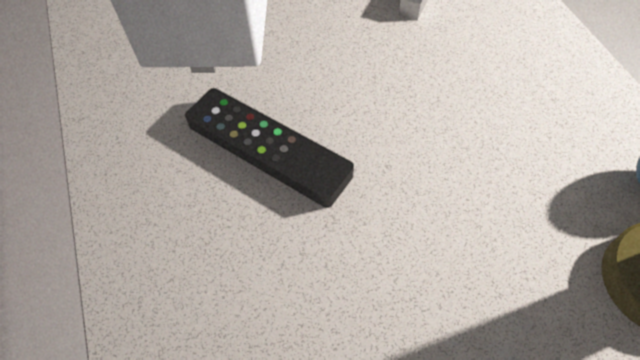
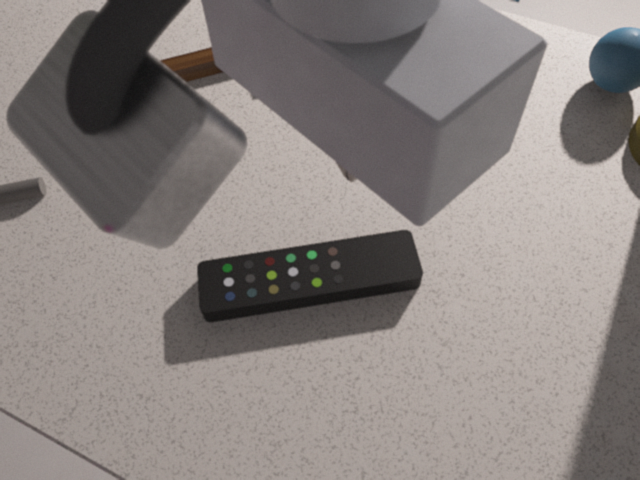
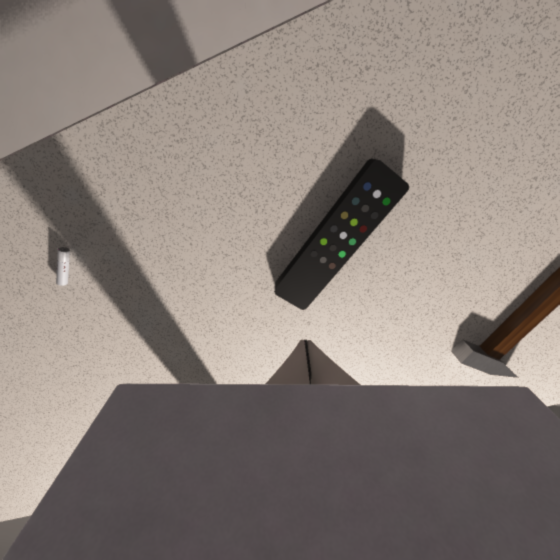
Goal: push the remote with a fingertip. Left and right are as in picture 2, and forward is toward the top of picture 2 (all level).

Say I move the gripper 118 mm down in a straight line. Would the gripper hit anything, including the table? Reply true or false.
false
